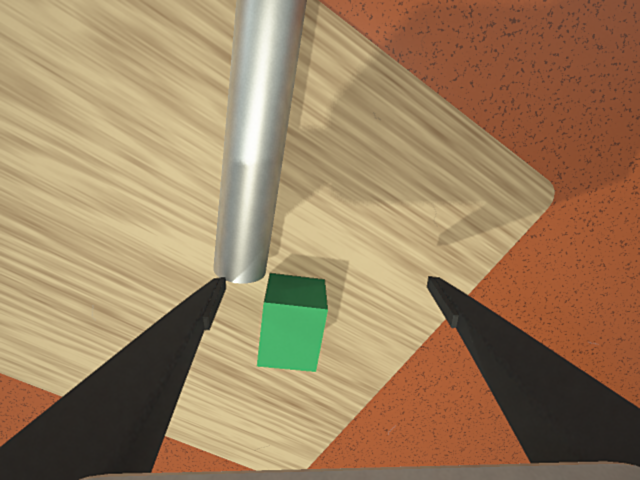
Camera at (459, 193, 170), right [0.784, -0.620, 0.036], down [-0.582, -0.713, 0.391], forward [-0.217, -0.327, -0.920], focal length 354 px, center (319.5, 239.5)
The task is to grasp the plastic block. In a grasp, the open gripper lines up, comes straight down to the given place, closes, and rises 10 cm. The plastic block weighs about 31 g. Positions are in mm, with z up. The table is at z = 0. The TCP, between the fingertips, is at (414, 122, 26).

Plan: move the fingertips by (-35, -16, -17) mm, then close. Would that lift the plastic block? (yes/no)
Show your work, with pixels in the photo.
Open fingertips: (206, 323) and (378, 321)
Their height above the table: 9 mm
Way in: clear.
The fingers overlap it by 20 mm from their tips.
Width at the pads: 30 mm
Once gripped, the pads press on it about 5° from head-on.
Weight: about 31 g
Center of mass: (292, 321), 5 mm horizontally from the middle of where it's gripped
The pads can hold that.
Answer: yes

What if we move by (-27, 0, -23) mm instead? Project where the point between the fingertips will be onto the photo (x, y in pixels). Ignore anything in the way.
(286, 288)

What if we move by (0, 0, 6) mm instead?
(328, 288)
